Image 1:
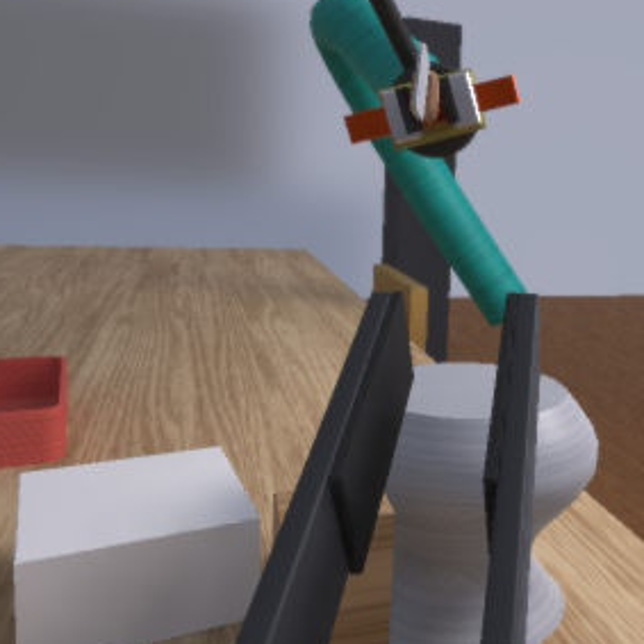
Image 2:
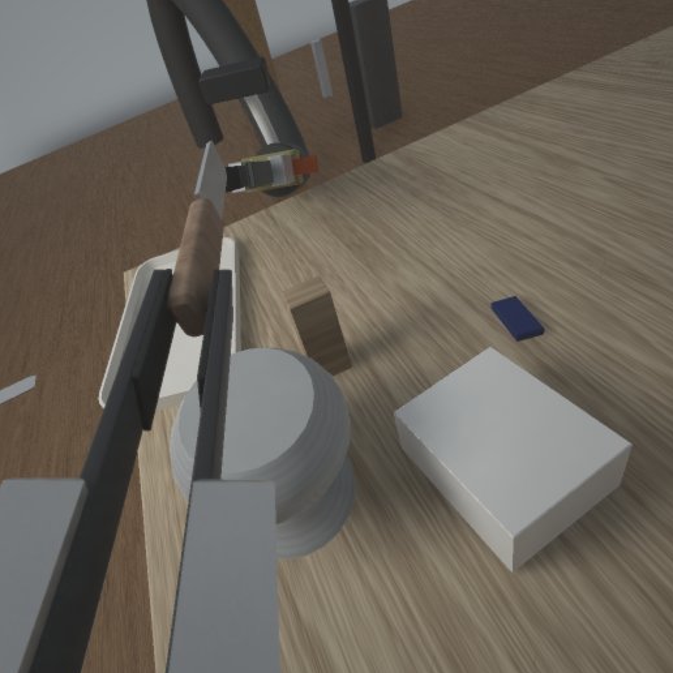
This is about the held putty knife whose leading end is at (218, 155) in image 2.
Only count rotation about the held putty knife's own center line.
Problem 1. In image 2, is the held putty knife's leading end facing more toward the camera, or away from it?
away
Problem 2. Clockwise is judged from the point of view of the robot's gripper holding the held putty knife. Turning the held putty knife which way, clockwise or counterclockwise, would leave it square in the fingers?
clockwise
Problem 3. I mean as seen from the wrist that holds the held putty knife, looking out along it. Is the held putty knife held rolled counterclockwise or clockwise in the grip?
counterclockwise
